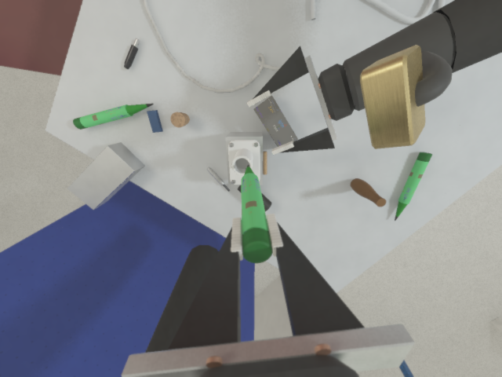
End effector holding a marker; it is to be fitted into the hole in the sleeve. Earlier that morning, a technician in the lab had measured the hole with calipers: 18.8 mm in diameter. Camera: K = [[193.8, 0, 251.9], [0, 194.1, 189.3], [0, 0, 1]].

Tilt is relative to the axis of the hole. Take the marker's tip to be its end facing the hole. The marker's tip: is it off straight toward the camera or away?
Toward, by 5°.
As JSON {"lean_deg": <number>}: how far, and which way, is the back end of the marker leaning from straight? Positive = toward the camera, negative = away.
{"lean_deg": -5}
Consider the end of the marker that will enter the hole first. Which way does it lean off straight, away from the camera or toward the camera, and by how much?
Toward the camera, 5°
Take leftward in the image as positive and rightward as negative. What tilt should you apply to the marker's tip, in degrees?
-5°
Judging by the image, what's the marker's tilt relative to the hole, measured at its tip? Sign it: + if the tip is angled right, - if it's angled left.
-5°
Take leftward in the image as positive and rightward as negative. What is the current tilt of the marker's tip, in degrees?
5°
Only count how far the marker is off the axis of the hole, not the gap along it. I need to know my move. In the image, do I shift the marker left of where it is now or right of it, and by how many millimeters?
Left of it, 7.2 mm
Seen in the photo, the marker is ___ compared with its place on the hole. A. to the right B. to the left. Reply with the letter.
A
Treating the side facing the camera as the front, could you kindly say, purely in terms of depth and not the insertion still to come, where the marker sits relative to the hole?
In front of it
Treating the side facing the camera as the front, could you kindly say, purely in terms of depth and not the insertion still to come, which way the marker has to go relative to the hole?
Toward the back
